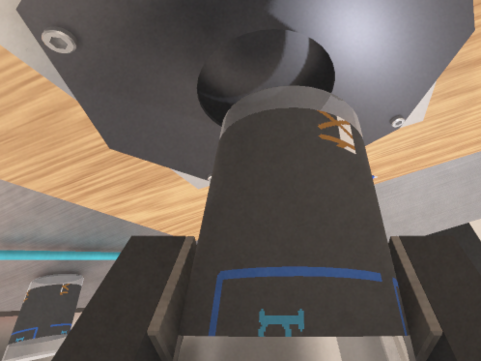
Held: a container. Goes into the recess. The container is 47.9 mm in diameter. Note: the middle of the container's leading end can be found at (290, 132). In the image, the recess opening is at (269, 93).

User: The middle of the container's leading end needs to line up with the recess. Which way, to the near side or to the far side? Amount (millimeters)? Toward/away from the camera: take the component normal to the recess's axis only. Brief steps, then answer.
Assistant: Leading end at (290, 132), recess at (269, 93)
Gap along the axis ≈ 14.7 mm
Pushed straight in, it lands at (282, 103)
Its miss has a component of 13.3 px to the far side
Scale that way ≈ 1.85 px/mm
Offset = 13.3 / 1.85 = 7.2 mm
Final answer: near side, 7.2 mm
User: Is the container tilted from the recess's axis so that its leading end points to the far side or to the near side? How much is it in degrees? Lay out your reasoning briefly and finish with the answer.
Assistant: If it were straight, the container would be seen about 54° from end-on
It's seen about 52° from end-on
Its back end leans 54 - 52 = 2° to the near side, so its leading end points to the far side
Final answer: far side, 2°
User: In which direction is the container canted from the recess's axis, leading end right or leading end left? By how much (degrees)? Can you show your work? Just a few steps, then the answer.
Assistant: Leading end at (290, 132)
50 mm back along its center line: (292, 299)
If it were straight, that would be at (334, 295)
The difference has a component of 41.1 px left
At about 4.21 px/mm, that's 41.1 / 4.21 = 9.8 mm
Its back end leans asin(9.8 / 50) = 11° that way, so its leading end points right
Final answer: right, 11°
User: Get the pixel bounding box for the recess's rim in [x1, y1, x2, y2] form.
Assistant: [197, 29, 335, 135]
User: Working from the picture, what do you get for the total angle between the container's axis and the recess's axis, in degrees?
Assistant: 11°
